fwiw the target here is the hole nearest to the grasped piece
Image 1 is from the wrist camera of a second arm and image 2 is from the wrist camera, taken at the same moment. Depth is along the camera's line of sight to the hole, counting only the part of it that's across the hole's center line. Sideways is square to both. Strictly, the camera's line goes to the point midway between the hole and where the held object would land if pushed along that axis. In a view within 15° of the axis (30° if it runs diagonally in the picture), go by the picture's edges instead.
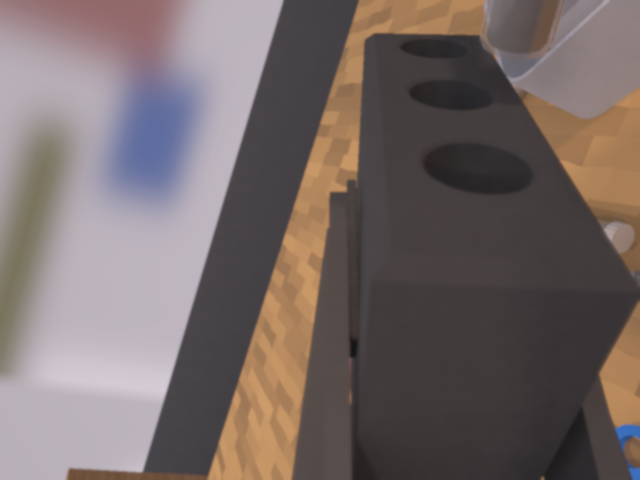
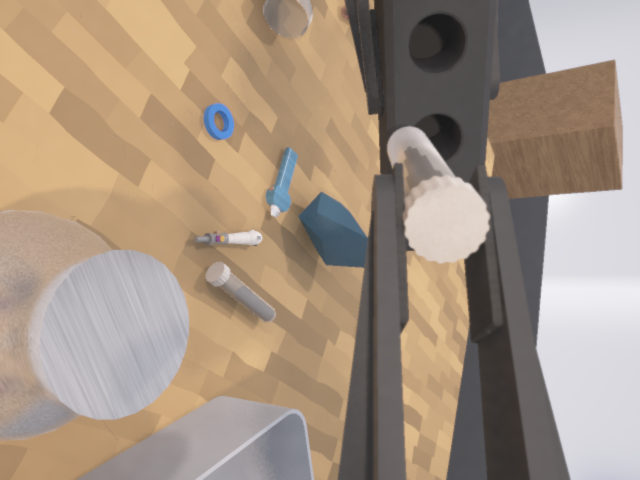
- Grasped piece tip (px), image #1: (514, 47)
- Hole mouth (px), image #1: (451, 91)
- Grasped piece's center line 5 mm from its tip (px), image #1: (521, 18)
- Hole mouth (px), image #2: (435, 140)
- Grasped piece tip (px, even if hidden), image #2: (407, 146)
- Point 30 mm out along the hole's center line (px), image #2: (452, 174)
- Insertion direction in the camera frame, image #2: [0.05, -0.48, 0.87]
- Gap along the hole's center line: 9.3 mm
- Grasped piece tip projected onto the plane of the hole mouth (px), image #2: (404, 137)
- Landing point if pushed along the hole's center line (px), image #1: (502, 96)

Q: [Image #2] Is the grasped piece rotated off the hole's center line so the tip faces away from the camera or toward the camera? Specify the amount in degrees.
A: Away, 5°

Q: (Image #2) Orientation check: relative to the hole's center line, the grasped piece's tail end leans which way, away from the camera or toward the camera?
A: Toward

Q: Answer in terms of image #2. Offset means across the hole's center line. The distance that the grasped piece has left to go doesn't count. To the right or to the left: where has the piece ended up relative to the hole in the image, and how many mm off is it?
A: To the left, 8.5 mm

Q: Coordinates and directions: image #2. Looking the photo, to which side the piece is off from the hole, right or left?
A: Left

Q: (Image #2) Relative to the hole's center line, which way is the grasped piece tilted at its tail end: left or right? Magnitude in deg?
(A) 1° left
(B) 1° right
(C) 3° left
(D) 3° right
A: D

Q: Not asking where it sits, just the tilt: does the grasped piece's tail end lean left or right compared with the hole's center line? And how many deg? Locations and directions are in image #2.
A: Right, 3°

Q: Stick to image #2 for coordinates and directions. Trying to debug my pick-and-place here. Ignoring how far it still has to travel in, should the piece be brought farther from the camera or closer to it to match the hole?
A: Farther

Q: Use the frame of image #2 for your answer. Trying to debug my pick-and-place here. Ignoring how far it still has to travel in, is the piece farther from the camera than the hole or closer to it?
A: Closer

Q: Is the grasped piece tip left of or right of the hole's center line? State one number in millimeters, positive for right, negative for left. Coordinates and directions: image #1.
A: 9.8

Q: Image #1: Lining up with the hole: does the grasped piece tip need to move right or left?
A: Left
